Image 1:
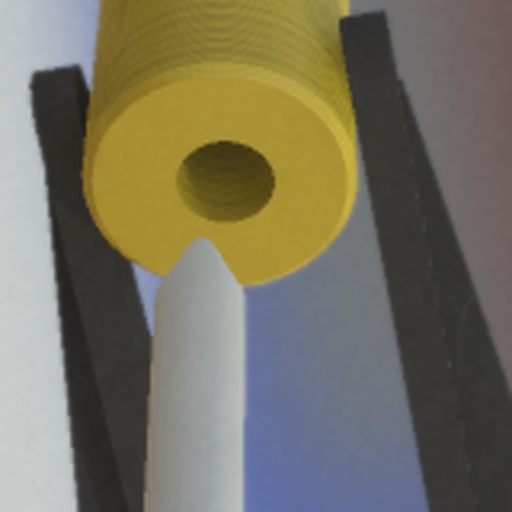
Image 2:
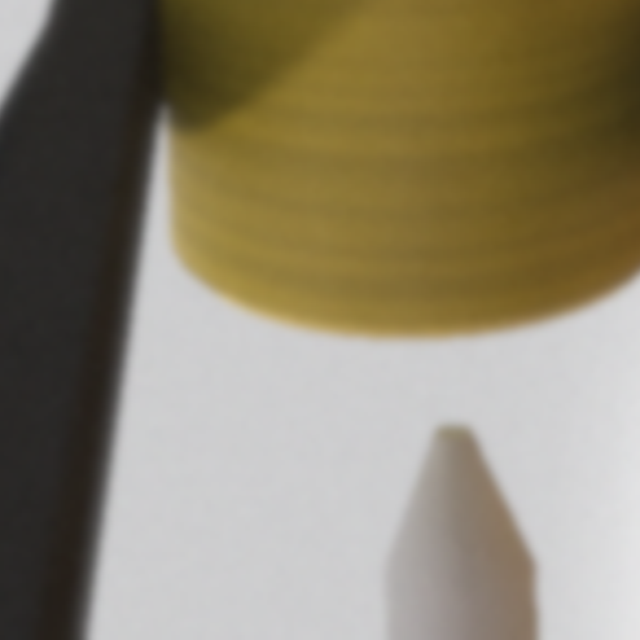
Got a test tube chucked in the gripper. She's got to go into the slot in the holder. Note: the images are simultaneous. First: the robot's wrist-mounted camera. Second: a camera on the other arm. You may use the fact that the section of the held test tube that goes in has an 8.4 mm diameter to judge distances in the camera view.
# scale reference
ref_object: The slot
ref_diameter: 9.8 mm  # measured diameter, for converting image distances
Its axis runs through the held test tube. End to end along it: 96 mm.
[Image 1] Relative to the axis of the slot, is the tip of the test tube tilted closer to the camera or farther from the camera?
closer
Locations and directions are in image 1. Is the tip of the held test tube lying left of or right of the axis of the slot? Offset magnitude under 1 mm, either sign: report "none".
left
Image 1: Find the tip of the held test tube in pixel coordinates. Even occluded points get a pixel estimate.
(201, 245)
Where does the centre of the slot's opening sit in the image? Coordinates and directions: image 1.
(225, 182)
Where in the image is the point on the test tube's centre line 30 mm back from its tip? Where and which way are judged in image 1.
(194, 479)
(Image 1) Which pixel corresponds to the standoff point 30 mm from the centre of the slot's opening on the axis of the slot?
(221, 374)
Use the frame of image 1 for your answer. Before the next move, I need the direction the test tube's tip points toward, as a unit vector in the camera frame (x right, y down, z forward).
[0.01, -0.68, 0.73]
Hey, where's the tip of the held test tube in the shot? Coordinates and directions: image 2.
(453, 431)
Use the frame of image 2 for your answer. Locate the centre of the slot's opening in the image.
(411, 237)
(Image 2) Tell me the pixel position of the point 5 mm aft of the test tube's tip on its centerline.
(457, 520)
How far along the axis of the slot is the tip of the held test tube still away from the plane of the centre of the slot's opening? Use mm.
11.7 mm
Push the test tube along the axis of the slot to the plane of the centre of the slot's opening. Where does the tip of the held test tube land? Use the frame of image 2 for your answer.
(447, 227)
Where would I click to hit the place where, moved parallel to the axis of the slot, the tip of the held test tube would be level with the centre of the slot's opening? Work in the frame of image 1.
(203, 175)
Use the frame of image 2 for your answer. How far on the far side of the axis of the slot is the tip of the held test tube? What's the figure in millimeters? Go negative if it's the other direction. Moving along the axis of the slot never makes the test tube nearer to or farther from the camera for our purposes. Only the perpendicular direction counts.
1.2
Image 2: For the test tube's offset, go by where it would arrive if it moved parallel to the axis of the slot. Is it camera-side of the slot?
No.
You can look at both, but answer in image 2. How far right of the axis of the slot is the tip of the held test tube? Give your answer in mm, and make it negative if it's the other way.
1.9
